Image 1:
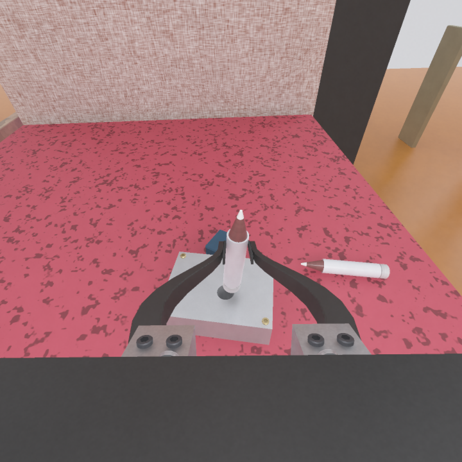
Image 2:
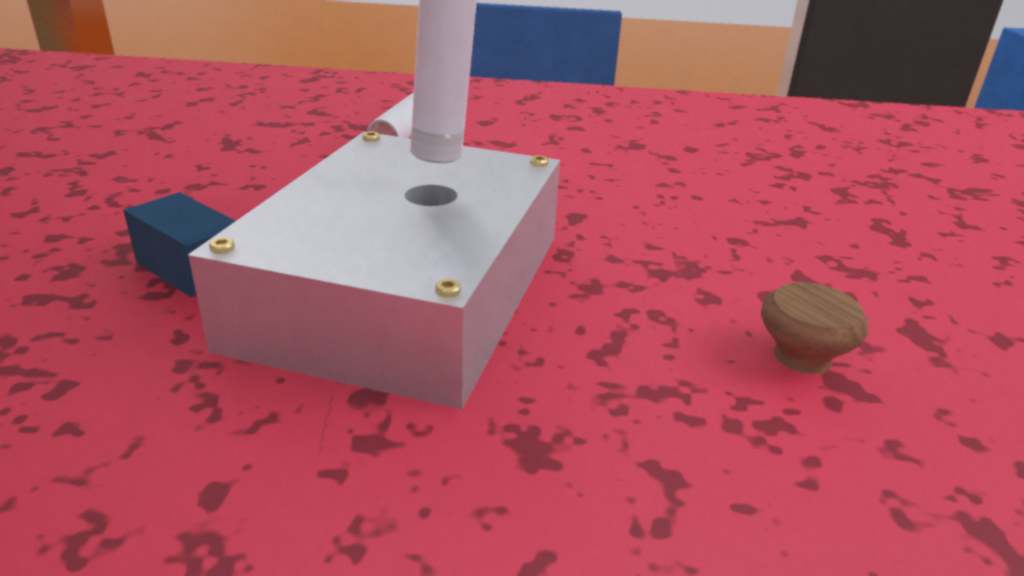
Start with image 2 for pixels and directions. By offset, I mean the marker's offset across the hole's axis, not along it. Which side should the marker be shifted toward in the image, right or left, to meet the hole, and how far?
Left, 1.5 mm
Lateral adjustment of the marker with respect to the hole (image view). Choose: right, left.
Left
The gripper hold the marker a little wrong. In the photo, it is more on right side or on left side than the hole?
Right side
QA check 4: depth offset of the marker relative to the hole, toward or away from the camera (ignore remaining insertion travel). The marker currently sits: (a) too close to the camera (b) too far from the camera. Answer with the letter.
b
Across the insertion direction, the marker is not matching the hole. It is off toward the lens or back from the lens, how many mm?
Back from the lens, 5.0 mm.
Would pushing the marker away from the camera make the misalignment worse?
Yes
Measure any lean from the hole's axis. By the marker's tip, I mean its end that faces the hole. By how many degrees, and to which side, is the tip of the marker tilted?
5° to the left
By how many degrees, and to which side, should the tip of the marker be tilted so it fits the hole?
5° to the right
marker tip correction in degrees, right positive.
5
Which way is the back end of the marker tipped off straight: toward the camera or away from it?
The back end is tipped away from the camera.
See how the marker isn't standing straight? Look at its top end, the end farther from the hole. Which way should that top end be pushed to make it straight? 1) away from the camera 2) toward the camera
2
